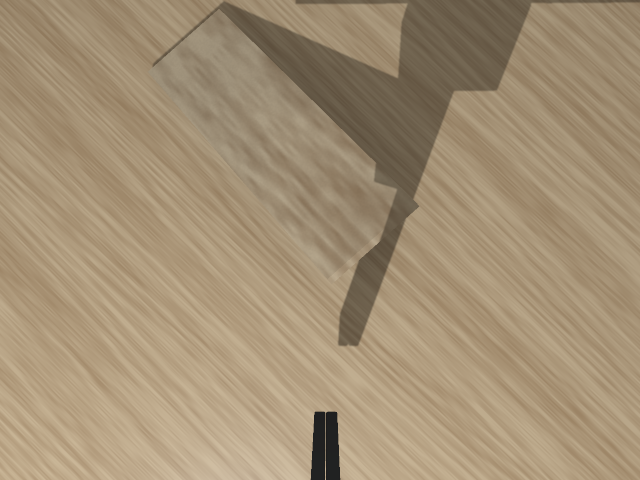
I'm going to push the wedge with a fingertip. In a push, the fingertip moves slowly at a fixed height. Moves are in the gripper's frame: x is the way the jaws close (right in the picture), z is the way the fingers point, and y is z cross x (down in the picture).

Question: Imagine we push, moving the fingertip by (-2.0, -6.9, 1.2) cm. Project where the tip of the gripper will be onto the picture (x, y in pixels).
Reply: (264, 204)

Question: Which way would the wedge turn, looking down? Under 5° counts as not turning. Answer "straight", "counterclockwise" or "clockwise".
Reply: straight
